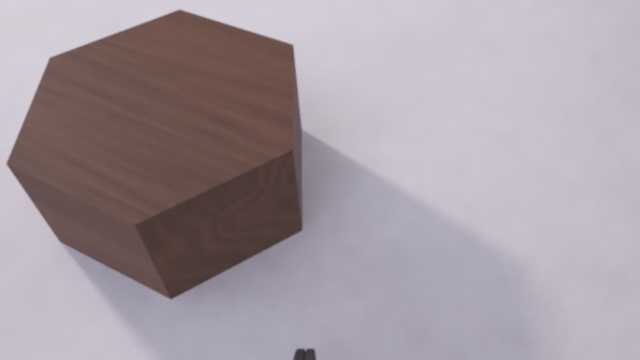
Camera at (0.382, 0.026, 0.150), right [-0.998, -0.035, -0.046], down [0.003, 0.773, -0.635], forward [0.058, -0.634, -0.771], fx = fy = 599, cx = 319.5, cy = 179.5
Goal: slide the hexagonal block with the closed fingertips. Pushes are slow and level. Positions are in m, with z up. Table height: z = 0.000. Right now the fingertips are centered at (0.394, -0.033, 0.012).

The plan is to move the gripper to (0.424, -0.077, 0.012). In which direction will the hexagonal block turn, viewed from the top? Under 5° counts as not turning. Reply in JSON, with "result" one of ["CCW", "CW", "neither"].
{"result": "neither"}
